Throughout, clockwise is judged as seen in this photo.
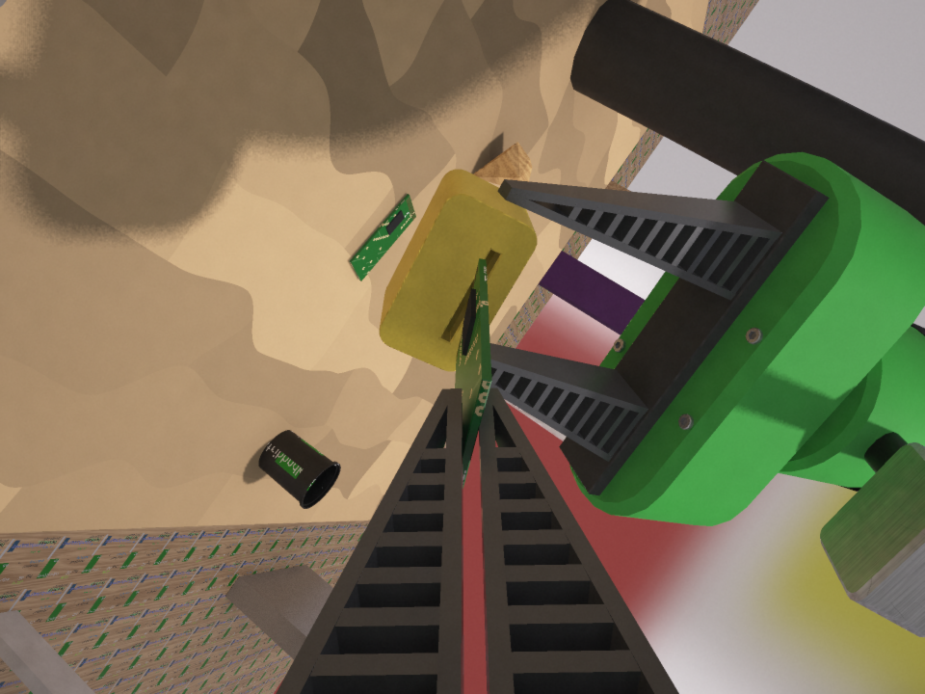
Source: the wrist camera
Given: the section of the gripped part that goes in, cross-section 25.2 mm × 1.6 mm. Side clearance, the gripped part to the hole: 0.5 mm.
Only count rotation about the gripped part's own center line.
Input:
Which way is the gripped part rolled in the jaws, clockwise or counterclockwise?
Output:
clockwise
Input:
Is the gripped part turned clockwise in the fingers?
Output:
yes
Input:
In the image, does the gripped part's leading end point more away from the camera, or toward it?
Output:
away
